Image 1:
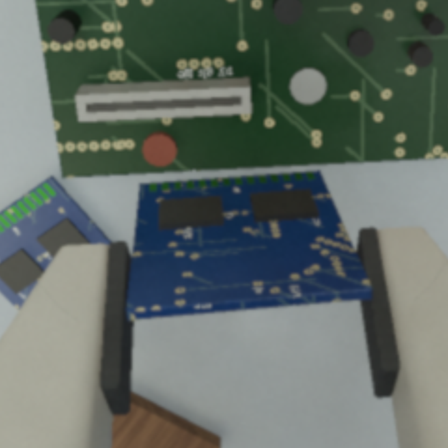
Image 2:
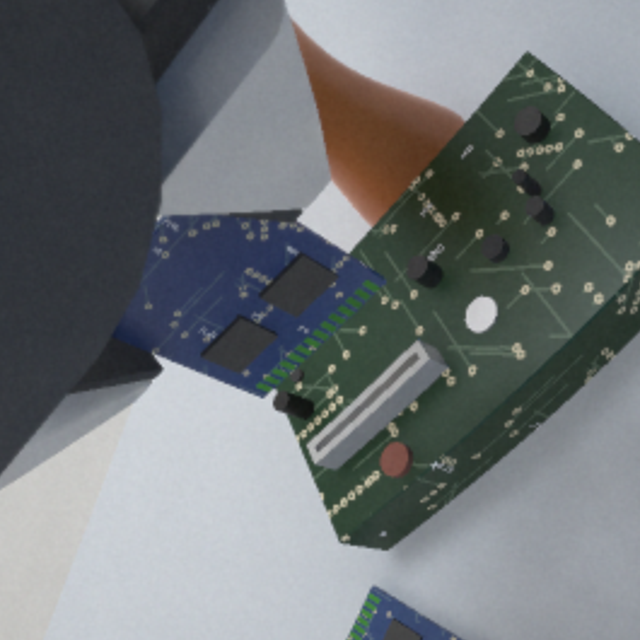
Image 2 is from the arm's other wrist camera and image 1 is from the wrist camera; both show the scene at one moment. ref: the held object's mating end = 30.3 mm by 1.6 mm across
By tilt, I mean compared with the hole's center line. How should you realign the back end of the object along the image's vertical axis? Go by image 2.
Tilt it down

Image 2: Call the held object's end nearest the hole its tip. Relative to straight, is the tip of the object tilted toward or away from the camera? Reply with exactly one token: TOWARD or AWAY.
AWAY

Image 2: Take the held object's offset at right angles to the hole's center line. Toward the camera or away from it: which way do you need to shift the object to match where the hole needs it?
Away

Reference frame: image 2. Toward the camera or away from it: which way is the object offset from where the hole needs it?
Toward

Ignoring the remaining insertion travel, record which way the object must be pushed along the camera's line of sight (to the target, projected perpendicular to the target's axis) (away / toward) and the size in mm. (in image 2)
Away, 10.9 mm

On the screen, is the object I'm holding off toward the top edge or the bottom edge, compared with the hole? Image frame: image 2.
top
